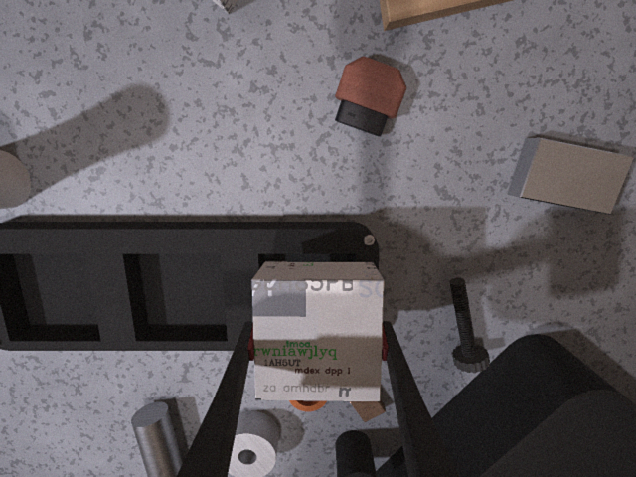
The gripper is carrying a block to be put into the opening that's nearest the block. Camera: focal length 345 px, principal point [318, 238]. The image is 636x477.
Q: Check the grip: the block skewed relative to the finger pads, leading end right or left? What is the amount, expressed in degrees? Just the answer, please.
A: Right, 1 degree

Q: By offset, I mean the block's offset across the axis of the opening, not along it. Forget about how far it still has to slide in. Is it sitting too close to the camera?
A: Yes

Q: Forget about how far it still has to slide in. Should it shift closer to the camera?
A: No

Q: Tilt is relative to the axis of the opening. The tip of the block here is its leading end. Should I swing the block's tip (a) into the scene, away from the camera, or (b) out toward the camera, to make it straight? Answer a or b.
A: b

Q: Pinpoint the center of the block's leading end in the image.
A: [318, 313]

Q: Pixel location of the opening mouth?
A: [307, 299]

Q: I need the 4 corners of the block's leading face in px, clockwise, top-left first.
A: [265, 261], [372, 262], [370, 362], [267, 361]

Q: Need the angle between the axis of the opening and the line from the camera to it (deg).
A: 25 degrees

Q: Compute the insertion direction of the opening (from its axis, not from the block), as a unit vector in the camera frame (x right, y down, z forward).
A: [0.00, -0.26, 0.97]

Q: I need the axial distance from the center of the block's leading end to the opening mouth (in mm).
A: 19.7 mm

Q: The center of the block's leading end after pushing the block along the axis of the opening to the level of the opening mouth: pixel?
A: [318, 295]
